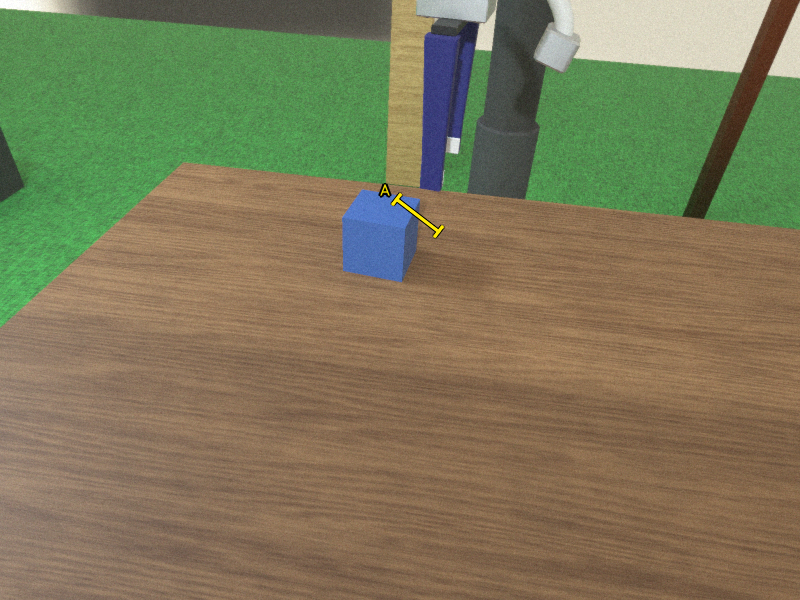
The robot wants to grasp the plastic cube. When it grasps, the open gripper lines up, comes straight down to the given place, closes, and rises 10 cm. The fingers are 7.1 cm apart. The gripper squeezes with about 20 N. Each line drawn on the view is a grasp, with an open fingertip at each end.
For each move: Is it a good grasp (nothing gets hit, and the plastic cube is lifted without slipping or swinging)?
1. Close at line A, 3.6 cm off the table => No
